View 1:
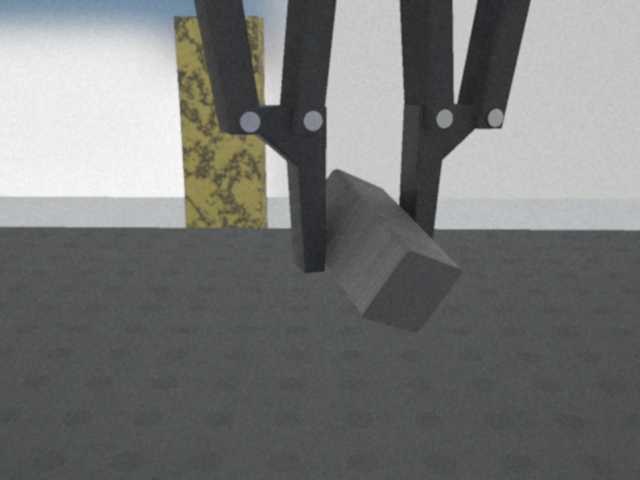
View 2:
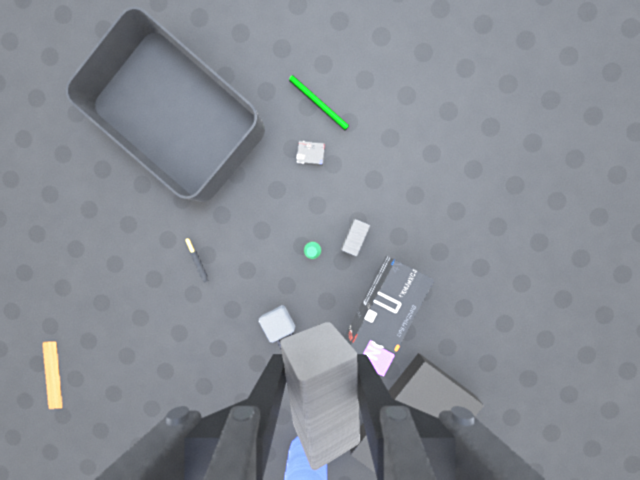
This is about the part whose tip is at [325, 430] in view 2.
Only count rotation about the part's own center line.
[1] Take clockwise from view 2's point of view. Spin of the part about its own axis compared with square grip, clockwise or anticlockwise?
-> Anticlockwise
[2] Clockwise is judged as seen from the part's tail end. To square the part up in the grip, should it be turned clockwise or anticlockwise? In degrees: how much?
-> 26 degrees clockwise
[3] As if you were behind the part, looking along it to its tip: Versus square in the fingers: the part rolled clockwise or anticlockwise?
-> Anticlockwise
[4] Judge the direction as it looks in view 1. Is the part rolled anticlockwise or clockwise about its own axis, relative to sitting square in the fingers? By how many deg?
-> 26 degrees clockwise
